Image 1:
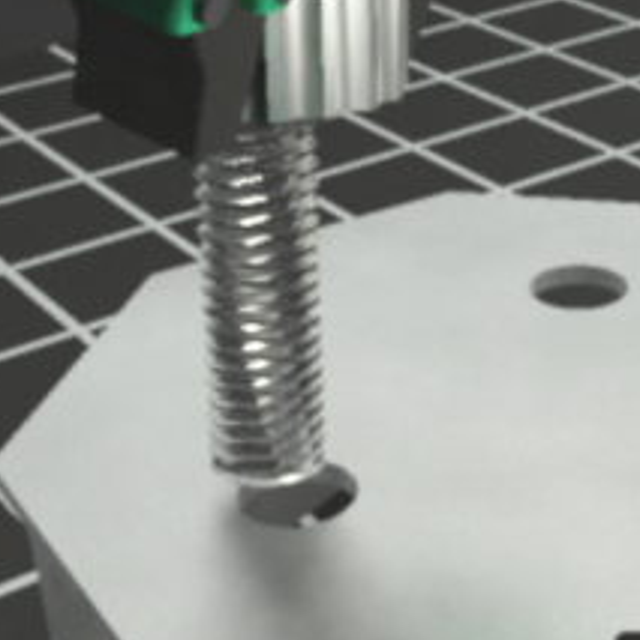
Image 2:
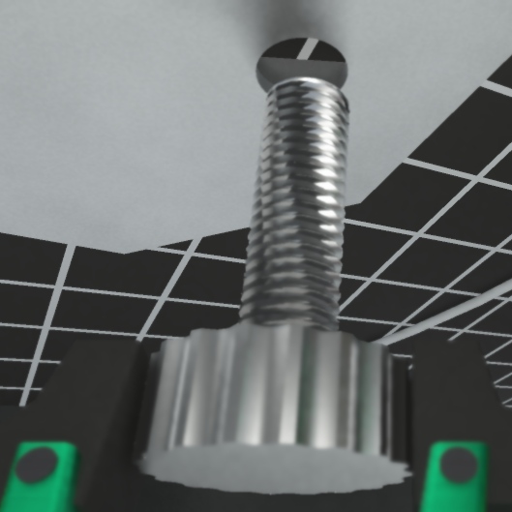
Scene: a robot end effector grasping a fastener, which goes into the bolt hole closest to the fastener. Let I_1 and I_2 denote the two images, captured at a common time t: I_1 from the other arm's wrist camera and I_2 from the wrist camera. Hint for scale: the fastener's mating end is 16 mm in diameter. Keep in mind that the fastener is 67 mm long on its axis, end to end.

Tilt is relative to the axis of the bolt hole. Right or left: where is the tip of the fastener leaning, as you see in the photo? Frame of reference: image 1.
left
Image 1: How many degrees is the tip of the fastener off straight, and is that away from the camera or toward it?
7°, toward the camera
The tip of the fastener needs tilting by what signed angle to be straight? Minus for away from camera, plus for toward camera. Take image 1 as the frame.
-7°
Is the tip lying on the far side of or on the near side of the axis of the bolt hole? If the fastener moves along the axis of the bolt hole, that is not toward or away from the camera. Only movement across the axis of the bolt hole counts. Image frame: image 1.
far side
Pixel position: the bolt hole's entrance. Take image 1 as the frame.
(297, 492)
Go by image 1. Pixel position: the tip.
(268, 464)
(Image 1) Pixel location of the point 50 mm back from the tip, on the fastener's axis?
(253, 104)
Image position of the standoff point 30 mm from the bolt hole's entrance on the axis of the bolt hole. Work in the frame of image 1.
(277, 300)
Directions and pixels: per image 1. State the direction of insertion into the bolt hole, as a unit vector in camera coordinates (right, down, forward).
[0.02, 0.85, 0.53]
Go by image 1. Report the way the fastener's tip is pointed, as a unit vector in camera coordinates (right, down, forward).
[-0.02, 0.91, 0.41]
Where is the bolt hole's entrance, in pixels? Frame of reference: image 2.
(302, 73)
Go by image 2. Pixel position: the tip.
(308, 104)
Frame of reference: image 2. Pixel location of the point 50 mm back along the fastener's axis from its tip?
(286, 358)
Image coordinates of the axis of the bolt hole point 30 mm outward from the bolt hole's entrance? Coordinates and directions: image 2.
(315, 208)
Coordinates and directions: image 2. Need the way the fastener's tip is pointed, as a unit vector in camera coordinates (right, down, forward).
[0.00, -0.88, 0.47]
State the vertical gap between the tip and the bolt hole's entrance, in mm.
3.9 mm
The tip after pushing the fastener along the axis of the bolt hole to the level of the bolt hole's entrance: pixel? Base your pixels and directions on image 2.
(306, 88)
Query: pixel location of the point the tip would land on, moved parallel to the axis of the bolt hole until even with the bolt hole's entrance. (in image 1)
(270, 487)
